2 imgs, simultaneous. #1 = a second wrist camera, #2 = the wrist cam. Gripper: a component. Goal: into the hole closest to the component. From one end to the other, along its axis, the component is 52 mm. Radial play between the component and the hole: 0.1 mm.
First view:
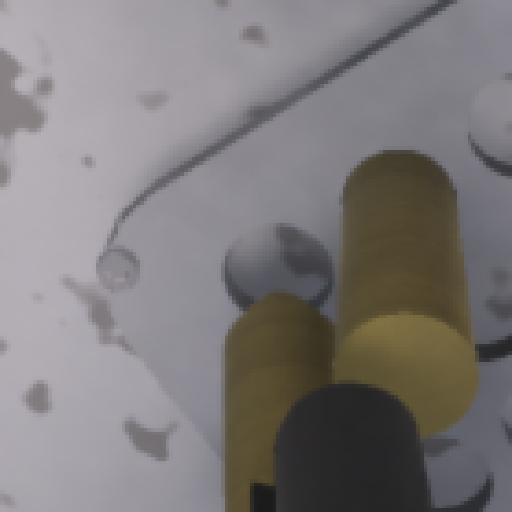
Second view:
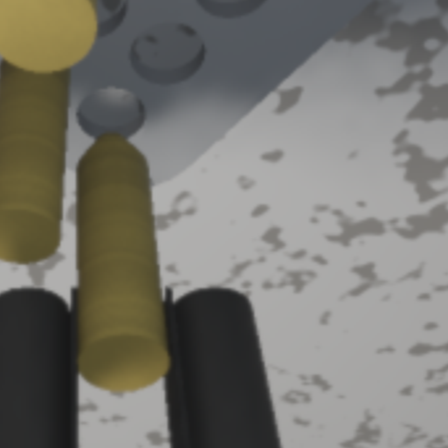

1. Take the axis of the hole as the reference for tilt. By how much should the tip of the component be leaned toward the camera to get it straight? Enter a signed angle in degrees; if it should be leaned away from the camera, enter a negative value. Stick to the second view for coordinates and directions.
7°
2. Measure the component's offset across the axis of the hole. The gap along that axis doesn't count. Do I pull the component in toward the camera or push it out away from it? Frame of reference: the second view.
Push it out away from the camera, 1 mm.
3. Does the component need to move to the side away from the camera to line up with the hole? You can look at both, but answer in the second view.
Yes
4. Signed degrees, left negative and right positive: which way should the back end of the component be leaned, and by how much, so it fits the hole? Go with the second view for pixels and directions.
-2°
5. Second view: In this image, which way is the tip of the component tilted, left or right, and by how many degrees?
Left, 2 degrees
